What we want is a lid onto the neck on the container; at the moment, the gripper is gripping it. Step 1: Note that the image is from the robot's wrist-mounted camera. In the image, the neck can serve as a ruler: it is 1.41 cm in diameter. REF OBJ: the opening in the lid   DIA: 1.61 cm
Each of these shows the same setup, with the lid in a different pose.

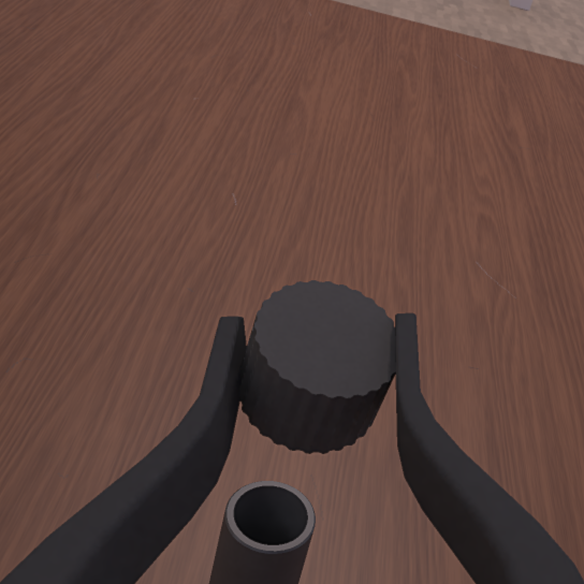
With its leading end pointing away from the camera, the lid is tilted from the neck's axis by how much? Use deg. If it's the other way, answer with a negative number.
10
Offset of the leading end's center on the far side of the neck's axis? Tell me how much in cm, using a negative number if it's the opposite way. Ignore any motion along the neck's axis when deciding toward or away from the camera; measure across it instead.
0.21
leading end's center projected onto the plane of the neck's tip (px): (279,505)
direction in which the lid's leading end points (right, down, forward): [-0.32, 0.74, 0.59]

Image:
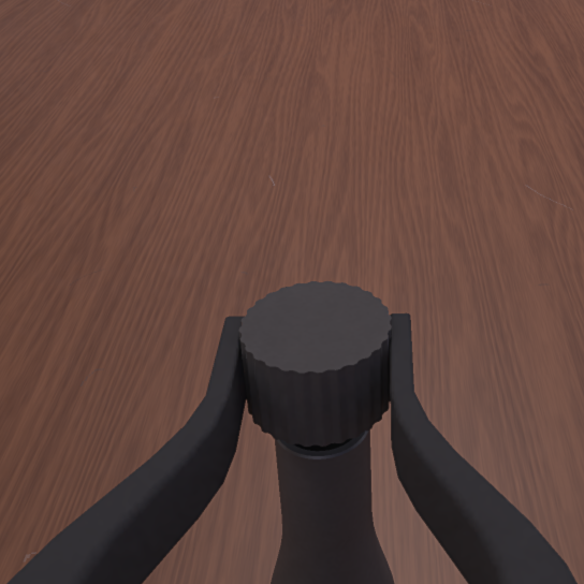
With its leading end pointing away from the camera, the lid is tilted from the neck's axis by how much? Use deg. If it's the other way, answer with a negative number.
0
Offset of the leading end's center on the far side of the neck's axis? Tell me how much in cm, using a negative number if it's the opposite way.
0.00
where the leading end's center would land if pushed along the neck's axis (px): (321,422)
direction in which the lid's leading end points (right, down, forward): [-0.02, 0.88, 0.48]
